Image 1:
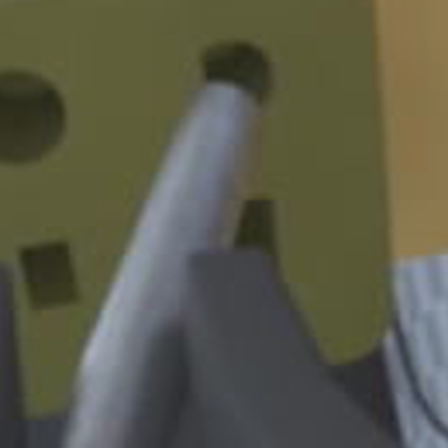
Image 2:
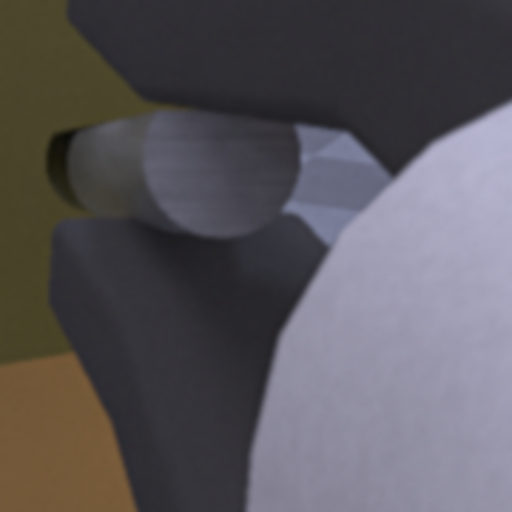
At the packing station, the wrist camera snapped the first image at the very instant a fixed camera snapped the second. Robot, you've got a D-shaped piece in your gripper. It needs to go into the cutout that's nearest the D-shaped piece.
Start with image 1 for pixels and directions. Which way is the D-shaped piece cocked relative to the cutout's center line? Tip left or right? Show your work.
Tip at [220, 122]
50 mm back along its center line: [112, 423]
If it were straight, that would be at [296, 351]
The difference has a component of 203.2 px left
At about 11.25 px/mm, that's 203.2 / 11.25 = 18.1 mm
Its tail end leans asin(18.1 / 50) = 21° that way, so its tip points right
So: Right
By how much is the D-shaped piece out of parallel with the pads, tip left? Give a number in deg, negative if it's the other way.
-19
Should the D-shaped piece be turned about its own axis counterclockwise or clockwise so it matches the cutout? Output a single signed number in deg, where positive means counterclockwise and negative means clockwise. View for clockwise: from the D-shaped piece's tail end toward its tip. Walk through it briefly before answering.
Across its tip, its midline runs from [185, 118] to [255, 126]
Matched to the cutout, that would run from [186, 122] to [255, 122]
So it's rolled about 7° clockwise
So: 7
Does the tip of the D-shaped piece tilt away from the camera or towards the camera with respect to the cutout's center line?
Towards
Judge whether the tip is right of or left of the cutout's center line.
Left
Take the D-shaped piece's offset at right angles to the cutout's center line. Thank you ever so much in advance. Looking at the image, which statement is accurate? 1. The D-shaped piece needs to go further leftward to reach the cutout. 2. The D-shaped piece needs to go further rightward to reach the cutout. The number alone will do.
2
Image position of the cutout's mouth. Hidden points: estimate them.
[231, 82]
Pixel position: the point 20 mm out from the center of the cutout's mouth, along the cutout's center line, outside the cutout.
[254, 143]
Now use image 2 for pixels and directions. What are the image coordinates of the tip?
[126, 165]
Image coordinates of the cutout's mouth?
[102, 157]
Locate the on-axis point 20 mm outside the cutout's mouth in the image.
[158, 223]
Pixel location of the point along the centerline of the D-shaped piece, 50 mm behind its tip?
[188, 159]
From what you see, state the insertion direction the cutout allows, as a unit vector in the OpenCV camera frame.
[-0.31, -0.25, 0.92]
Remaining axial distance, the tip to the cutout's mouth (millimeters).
11.3 mm
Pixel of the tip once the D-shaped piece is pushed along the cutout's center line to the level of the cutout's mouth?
[96, 129]
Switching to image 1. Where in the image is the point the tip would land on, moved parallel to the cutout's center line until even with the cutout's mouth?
[209, 89]
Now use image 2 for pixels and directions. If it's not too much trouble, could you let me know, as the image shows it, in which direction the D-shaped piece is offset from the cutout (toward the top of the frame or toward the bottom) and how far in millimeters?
Toward the top of the frame, 3.0 mm
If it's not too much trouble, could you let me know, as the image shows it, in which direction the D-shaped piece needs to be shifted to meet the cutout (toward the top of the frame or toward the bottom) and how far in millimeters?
Toward the bottom of the frame, 3.0 mm
